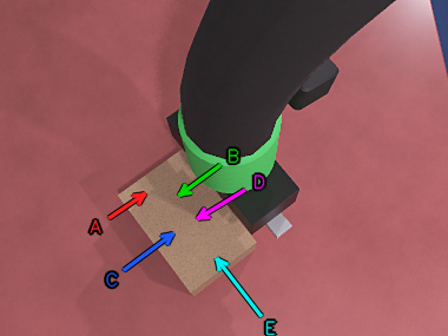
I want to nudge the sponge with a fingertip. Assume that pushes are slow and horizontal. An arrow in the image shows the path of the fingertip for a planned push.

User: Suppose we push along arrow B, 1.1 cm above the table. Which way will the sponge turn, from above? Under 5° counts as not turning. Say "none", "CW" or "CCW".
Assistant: CCW
